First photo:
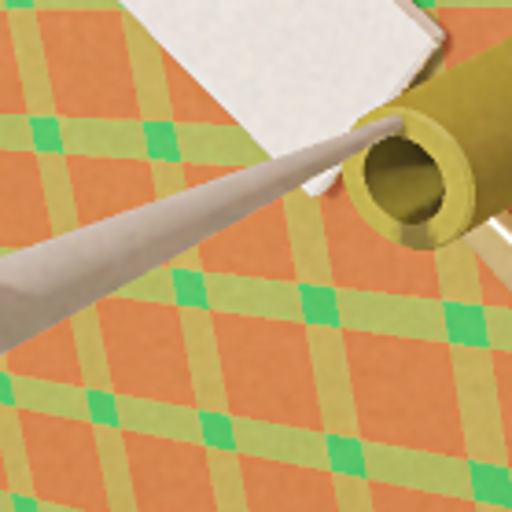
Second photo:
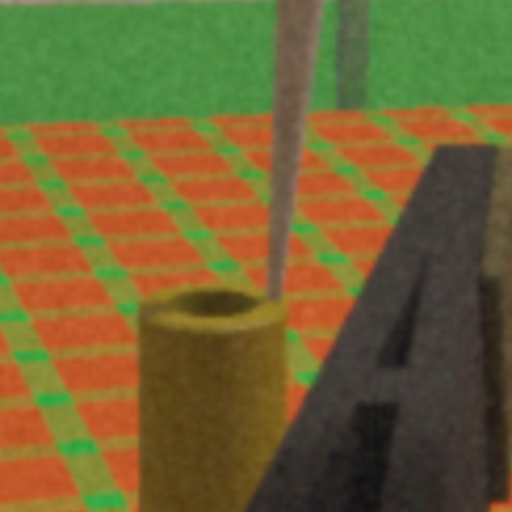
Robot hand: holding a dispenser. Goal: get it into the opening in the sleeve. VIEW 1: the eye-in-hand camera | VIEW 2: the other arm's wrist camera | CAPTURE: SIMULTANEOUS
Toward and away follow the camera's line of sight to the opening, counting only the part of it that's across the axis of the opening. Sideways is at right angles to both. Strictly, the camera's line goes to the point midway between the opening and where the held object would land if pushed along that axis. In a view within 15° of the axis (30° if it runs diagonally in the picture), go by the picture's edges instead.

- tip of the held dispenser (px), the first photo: [396, 122]
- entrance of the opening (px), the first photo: [403, 180]
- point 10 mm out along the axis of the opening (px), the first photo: [327, 223]
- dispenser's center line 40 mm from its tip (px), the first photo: [68, 273]
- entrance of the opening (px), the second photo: [213, 303]
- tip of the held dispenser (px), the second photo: [273, 298]
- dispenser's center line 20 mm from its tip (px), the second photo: [294, 62]
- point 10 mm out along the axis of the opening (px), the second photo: [213, 185]
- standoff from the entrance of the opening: 0.2 mm
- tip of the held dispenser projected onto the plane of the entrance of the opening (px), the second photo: [273, 300]
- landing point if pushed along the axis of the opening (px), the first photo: [397, 121]
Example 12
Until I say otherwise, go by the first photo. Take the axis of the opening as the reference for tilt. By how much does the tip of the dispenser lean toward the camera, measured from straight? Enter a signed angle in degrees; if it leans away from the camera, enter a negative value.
-4.1°
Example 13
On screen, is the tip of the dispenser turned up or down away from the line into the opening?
down
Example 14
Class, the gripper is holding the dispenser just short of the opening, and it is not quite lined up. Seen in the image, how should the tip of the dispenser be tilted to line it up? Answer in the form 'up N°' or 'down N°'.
up 2.1°
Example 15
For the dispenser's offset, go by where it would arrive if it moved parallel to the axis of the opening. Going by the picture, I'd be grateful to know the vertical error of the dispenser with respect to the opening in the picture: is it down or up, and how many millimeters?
Up, 4.3 mm
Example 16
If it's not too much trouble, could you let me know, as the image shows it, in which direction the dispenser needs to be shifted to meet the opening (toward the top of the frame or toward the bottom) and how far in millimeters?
Toward the bottom of the frame, 4.3 mm
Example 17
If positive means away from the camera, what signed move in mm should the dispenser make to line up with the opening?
+2.6 mm
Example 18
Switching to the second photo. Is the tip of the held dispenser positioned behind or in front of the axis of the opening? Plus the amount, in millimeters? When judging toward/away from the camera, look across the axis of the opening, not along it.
behind, 0.8 mm
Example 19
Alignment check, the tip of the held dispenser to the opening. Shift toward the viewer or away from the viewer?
toward
